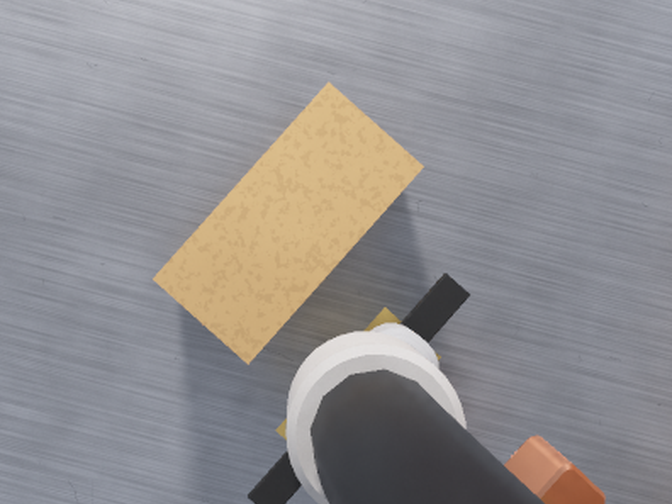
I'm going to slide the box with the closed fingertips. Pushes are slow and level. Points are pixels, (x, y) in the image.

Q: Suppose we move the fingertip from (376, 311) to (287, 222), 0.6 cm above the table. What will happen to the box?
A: It slides along with almost no turn.
